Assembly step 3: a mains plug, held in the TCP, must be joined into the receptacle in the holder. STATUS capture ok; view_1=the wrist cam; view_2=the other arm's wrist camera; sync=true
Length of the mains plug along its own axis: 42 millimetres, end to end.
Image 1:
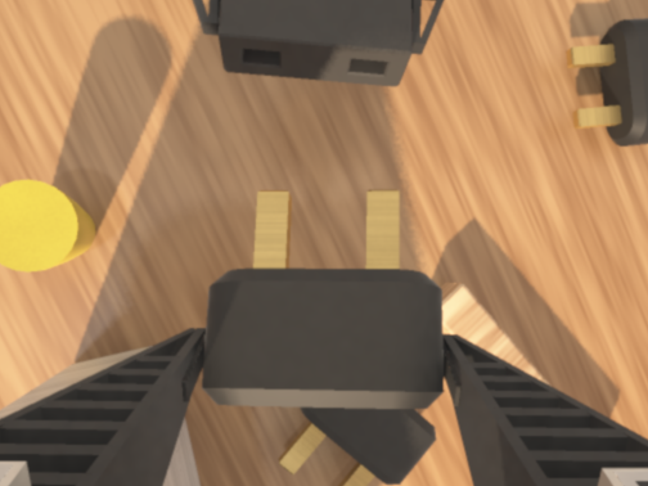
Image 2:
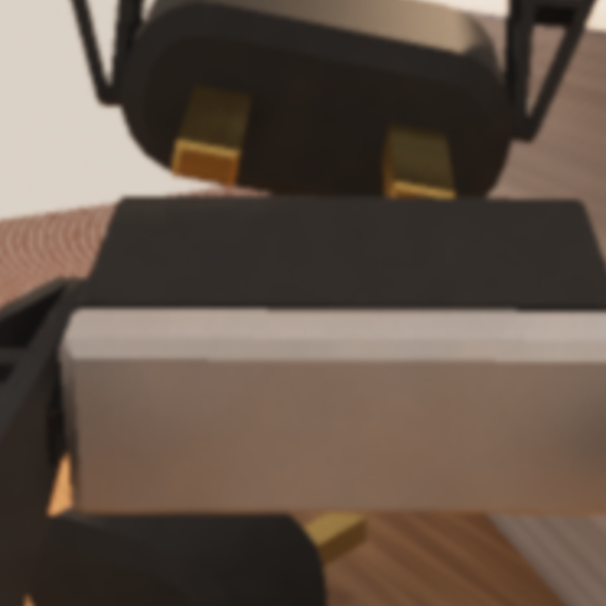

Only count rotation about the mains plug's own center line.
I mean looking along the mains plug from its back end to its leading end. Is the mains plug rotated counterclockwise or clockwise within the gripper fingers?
Counterclockwise

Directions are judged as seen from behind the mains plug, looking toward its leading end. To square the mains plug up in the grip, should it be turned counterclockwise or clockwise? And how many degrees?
Clockwise, 7°
